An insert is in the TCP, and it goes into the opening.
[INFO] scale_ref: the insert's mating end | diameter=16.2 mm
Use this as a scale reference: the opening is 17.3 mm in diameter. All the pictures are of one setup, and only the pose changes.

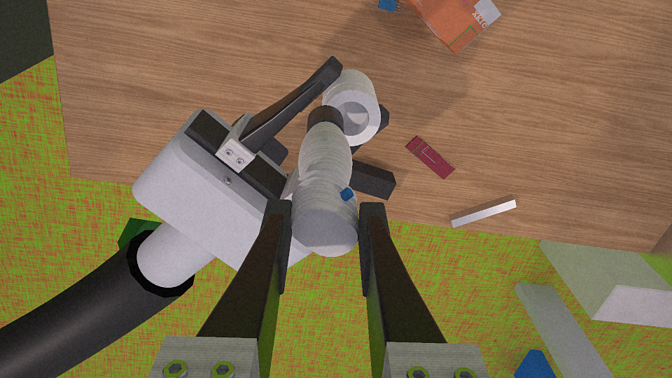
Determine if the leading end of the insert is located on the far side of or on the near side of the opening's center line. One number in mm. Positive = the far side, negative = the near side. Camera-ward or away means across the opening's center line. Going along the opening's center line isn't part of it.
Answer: -4

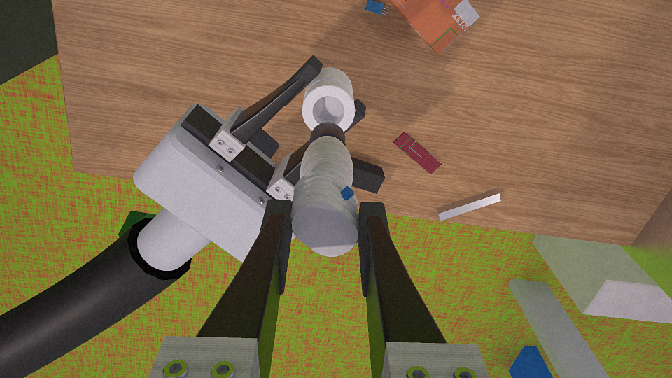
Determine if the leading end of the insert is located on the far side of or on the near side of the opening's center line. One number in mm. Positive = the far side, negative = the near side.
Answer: 0

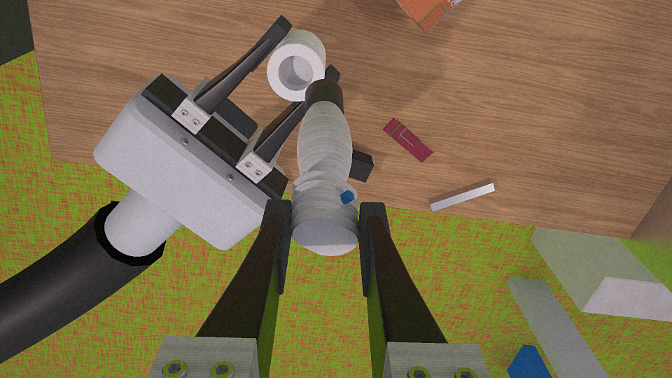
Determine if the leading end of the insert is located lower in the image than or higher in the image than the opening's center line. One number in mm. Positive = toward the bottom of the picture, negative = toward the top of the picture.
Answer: 1

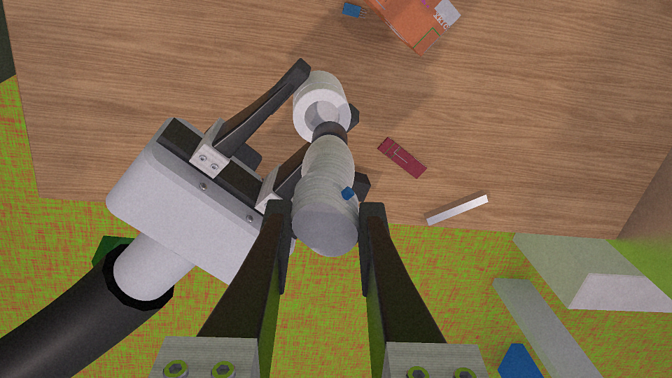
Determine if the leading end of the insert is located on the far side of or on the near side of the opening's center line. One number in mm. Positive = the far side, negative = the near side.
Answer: 4

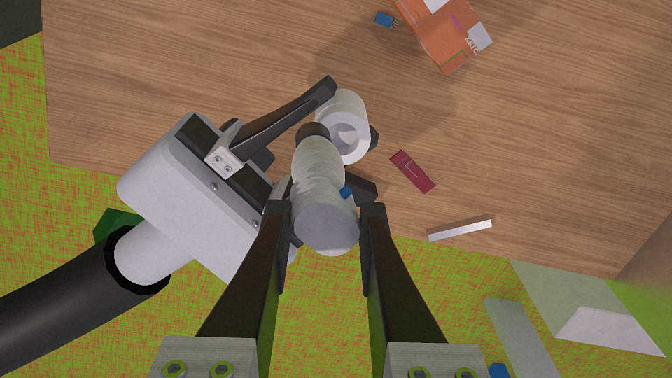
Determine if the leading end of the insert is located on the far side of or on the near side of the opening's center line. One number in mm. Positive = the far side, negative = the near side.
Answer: -5

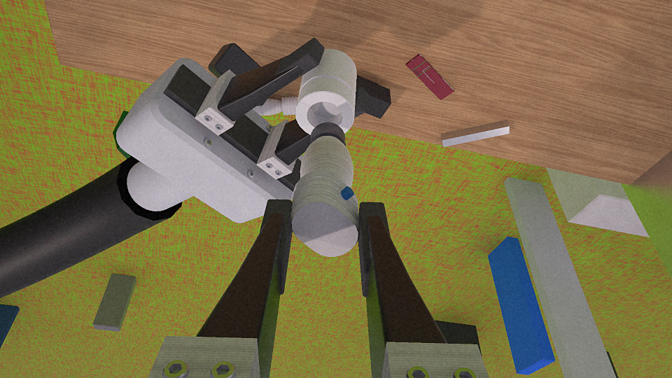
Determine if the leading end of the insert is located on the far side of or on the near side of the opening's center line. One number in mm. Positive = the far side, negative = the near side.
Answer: 2

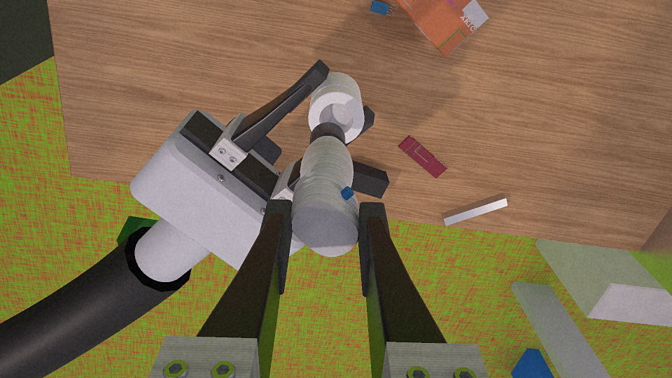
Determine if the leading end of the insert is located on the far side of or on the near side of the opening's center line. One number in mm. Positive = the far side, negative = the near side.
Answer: 1

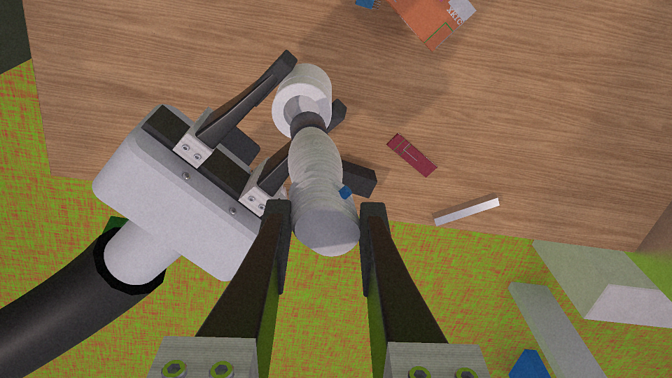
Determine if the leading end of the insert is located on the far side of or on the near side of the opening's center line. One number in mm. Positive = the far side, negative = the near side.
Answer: 2
